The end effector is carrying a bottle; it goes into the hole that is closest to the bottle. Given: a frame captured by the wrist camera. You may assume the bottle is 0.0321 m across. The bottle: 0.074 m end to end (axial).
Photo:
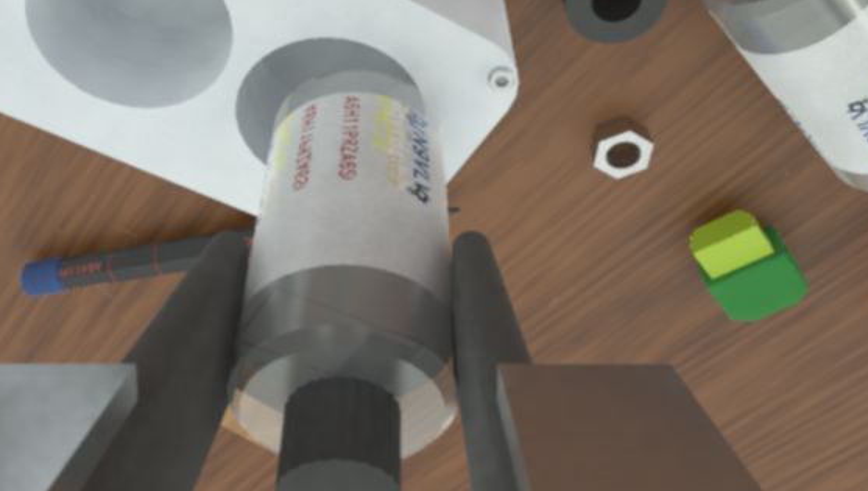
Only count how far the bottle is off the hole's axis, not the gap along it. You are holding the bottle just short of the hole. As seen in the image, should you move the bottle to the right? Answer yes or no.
No
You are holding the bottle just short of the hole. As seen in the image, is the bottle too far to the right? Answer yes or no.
Yes
